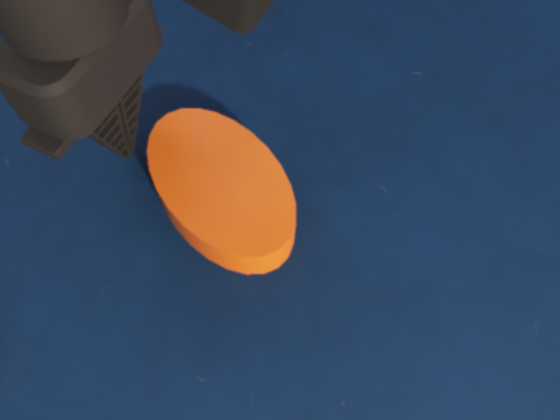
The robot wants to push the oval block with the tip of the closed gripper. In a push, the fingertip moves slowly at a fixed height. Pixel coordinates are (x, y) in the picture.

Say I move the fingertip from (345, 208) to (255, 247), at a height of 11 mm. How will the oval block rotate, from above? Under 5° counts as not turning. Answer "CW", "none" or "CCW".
CW
